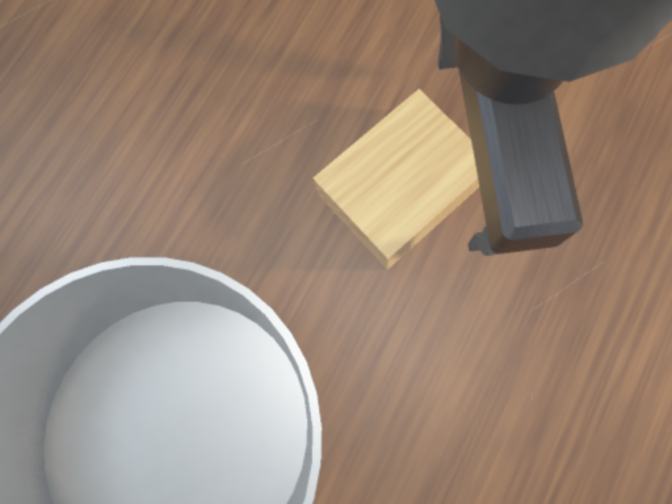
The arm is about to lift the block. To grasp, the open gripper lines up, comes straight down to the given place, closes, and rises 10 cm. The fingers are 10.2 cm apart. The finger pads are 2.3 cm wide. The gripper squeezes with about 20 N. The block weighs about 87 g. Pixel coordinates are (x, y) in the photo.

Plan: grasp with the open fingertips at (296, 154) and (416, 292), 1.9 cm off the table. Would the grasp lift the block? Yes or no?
Yes
